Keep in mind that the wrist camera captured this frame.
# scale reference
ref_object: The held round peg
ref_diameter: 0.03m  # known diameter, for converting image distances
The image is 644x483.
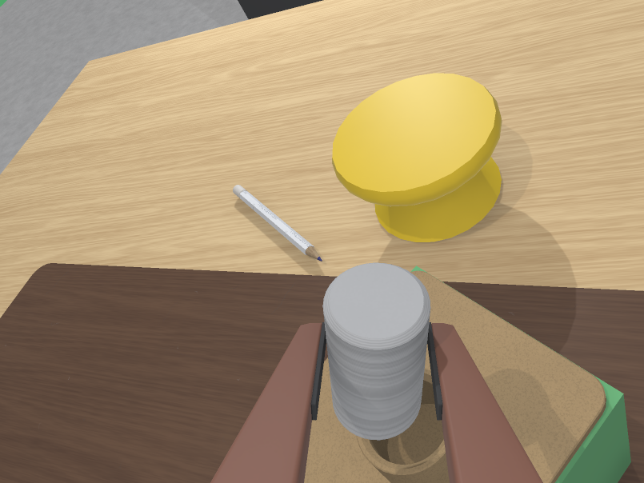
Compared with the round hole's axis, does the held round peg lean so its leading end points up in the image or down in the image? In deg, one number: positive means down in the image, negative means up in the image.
4
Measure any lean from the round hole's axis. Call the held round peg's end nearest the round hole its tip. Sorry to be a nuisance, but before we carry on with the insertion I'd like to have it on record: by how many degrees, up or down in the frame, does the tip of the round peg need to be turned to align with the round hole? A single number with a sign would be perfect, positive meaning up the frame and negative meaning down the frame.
+4°
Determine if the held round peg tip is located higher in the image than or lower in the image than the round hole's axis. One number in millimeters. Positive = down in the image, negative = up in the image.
-1.2
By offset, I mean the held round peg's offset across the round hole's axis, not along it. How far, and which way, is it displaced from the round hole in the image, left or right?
5.5 mm left
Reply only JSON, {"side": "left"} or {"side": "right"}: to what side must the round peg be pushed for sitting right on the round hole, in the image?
{"side": "right"}
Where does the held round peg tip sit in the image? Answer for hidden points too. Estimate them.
x=376, y=399
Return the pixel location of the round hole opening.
x=405, y=417
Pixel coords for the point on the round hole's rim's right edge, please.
x=447, y=411
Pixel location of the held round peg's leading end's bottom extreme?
x=376, y=436
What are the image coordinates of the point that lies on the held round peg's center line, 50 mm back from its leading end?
x=376, y=309
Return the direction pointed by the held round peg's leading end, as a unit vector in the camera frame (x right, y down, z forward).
[0.00, 0.75, 0.67]
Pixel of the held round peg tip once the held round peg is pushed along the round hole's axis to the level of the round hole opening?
x=390, y=416
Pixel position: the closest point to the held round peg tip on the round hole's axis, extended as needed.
x=392, y=400
